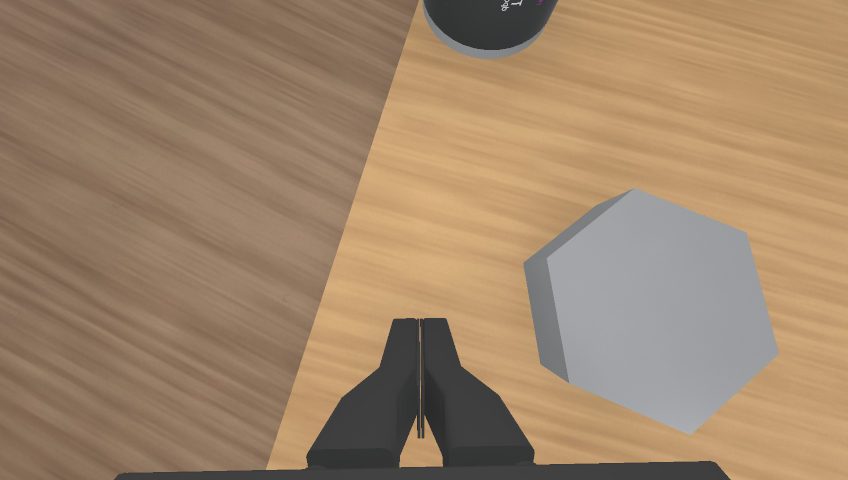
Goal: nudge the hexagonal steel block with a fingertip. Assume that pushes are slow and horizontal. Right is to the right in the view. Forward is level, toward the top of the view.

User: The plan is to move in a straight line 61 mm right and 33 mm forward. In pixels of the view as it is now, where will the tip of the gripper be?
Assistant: (601, 240)

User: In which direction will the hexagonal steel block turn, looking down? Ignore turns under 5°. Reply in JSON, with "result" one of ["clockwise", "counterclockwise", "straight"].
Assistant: {"result": "clockwise"}

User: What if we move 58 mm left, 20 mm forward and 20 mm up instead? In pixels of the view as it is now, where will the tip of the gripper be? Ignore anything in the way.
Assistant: (201, 279)
